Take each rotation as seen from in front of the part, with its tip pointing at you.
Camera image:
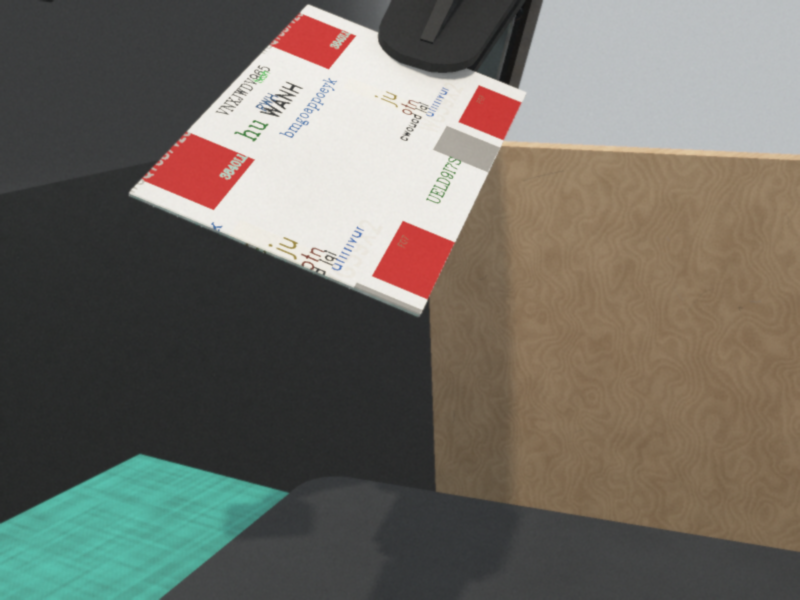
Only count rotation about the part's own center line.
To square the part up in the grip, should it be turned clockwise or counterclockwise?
Counterclockwise
